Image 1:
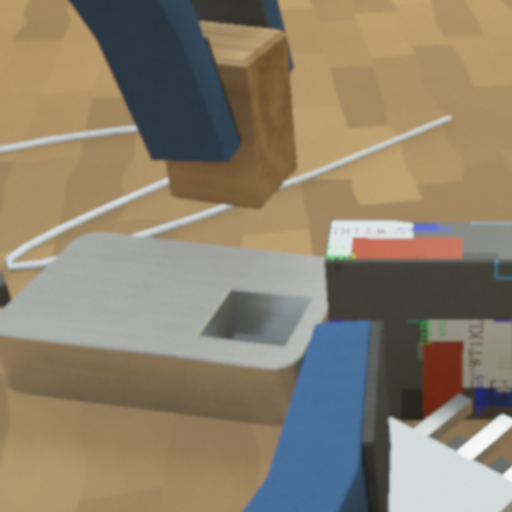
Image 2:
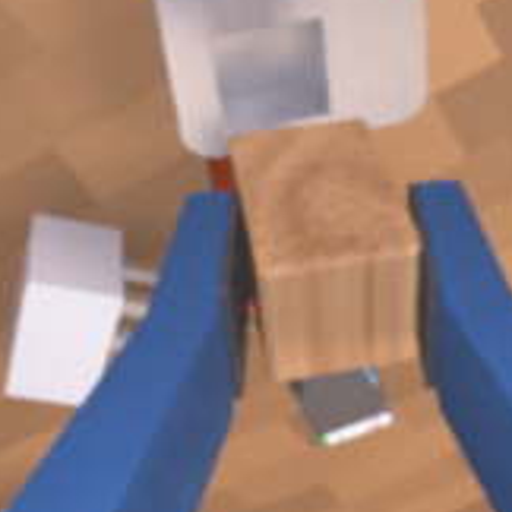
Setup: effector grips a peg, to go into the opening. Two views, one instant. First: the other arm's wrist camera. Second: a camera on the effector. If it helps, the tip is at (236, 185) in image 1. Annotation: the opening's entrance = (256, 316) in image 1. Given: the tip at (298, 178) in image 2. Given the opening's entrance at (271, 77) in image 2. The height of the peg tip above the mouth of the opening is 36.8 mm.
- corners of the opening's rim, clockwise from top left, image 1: (230, 289), (311, 298), (284, 345), (197, 335)
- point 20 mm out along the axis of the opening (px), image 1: (248, 246)
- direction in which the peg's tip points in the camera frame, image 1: [-0.04, 0.82, 0.57]
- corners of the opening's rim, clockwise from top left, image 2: (209, 38), (320, 19), (329, 114), (226, 133)
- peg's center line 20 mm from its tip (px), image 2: (322, 255)
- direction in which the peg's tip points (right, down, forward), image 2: [-0.25, -0.58, 0.77]
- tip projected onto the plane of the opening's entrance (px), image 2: (265, 76)
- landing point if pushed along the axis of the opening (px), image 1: (252, 318)

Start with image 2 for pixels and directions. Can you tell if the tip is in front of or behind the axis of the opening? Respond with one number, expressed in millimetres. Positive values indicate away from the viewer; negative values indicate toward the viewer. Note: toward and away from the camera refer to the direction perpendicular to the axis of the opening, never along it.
-0.8

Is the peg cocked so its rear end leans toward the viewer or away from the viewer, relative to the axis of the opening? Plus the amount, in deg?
0 deg

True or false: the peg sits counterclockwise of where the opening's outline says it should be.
False.
